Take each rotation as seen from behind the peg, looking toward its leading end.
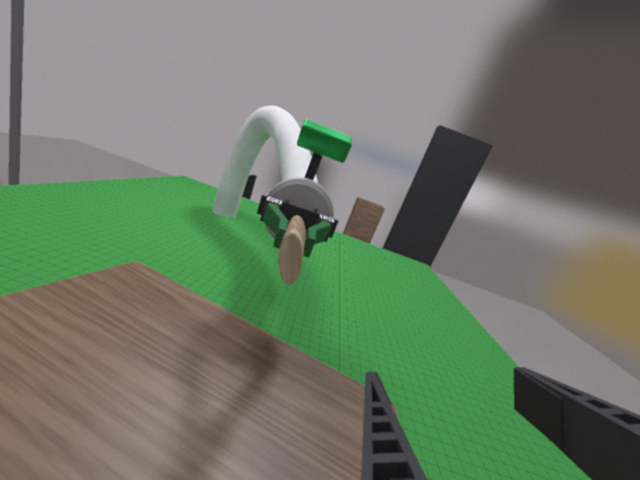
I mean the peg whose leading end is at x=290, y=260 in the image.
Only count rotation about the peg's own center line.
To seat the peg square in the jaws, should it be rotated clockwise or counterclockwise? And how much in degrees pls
counterclockwise, 14°
